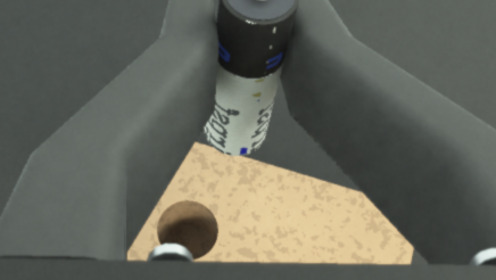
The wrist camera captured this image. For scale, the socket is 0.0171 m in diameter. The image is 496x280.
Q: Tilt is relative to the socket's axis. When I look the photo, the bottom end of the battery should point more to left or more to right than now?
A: right
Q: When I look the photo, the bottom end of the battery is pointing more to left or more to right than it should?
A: left
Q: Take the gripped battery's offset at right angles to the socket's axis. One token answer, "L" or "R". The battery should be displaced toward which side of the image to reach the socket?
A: L
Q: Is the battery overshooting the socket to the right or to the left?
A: right
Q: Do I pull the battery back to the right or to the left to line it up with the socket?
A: left
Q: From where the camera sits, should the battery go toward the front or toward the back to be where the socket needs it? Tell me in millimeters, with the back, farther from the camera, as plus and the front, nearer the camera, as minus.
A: -8 mm
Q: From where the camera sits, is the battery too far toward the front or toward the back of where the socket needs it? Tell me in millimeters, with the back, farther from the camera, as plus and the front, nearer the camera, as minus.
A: +8 mm
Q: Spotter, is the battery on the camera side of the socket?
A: No
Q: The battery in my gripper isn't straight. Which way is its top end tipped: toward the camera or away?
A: Away from the camera.
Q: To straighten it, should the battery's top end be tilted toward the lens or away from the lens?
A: Toward the lens, 5.2 degrees.
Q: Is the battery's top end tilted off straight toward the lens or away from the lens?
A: Away from the lens, 5.2 degrees.
